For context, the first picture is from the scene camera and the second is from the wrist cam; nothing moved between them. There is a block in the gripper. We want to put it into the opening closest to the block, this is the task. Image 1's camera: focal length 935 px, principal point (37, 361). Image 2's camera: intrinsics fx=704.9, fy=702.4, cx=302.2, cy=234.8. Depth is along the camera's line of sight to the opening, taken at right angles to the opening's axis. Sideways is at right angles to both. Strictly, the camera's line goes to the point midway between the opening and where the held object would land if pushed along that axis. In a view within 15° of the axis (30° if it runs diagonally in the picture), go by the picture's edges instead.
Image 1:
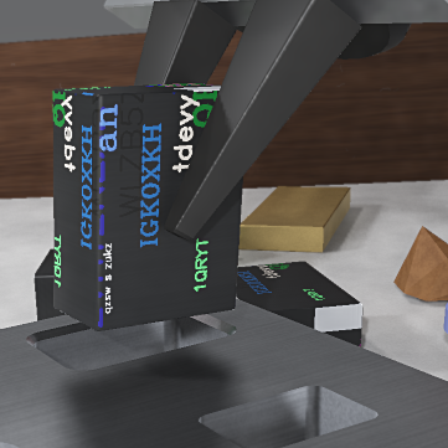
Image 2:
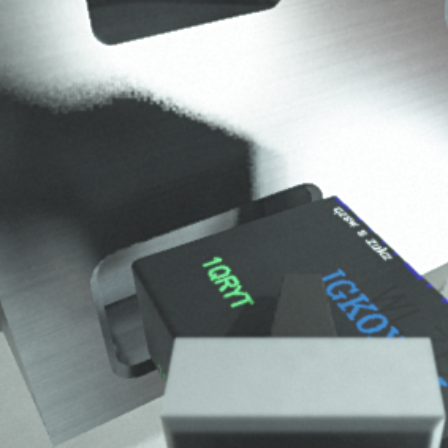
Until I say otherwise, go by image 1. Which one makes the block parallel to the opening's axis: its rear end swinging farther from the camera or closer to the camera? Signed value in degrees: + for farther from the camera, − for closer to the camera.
-2

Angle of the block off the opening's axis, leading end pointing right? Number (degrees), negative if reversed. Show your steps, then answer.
Leading end at (144, 308)
50 mm back along its center line: (149, 118)
If it were straight, that would be at (137, 119)
The difference has a component of 11.8 px right
At about 3.99 px/mm, that's 11.8 / 3.99 = 3.0 mm
Its rear end leans asin(3.0 / 50) = 3° that way, so its leading end points left
Answer: -3

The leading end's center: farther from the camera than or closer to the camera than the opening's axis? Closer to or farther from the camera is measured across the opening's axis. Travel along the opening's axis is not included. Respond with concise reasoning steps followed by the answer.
Image 1: leading end at (144, 308), opening at (130, 333)
Image 2: leading end at (244, 273), opening at (220, 280)
Let g be the gap along the axis, d the offset away from image 1's camera, and s the offset to the right in image 1
s ≈ 4.1 mm
In image 1 it looks 6.7 mm out along the axis: 0.94 g + 0.34 d = 6.7
In image 2 it looks 4.4 mm across the axis (right is positive): -0.82 d - 0.57 s = 4.4
Solving: g = 10.1 mm, d = -8.2 mm
Answer: closer
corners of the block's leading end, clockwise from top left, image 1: (52, 307), (185, 287), (237, 309), (96, 332)
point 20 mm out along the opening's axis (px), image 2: (268, 337)
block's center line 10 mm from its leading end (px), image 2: (266, 304)
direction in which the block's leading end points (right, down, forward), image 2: [-0.49, -0.54, 0.69]
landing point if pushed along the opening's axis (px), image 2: (220, 247)
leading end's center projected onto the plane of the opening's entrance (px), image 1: (145, 343)
